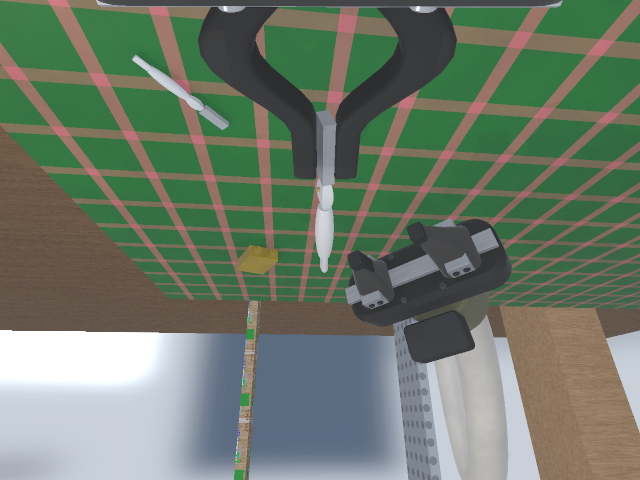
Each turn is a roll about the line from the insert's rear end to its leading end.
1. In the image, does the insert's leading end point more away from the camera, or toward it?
away

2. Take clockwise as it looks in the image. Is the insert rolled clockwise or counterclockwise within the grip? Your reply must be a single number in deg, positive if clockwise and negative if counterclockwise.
-17

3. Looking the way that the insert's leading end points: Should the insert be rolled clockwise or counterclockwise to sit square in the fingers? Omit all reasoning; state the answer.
clockwise

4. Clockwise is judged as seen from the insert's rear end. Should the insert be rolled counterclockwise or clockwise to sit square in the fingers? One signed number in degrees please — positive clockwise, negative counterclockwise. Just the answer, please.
17
